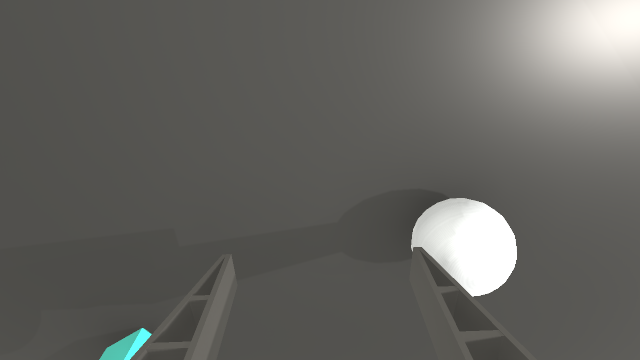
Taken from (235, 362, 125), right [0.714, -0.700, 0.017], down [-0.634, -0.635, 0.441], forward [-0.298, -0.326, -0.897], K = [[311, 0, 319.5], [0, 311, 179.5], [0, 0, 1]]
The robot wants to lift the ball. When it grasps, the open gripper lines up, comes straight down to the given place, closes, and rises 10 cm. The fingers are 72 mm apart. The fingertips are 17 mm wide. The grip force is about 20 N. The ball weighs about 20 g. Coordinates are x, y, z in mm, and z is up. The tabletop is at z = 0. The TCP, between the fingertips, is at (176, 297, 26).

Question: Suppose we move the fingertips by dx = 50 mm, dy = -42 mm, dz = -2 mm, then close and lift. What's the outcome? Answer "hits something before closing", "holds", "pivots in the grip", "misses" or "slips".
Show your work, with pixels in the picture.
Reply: Open fingertips: (394, 254) and (569, 248)
Their height above the table: 24 mm
Way in: clear.
The fingers overlap it by 16 mm from their tips.
Width at the pads: 38 mm
Once gripped, the pads press on it about 10° from head-on.
Weight: about 20 g
Center of mass: (460, 245), 0 mm horizontally from the middle of where it's gripped
The pads can hold that.
Answer: holds

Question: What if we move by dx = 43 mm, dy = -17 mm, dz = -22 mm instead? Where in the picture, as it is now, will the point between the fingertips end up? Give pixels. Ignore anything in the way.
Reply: (417, 200)
